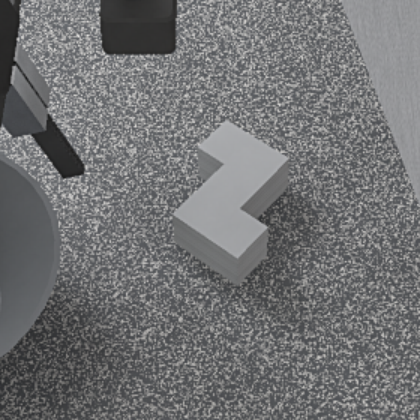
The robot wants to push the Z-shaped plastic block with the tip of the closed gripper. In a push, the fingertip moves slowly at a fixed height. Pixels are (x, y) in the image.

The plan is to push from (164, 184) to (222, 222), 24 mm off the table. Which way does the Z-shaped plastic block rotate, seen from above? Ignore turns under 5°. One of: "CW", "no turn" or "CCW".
CCW
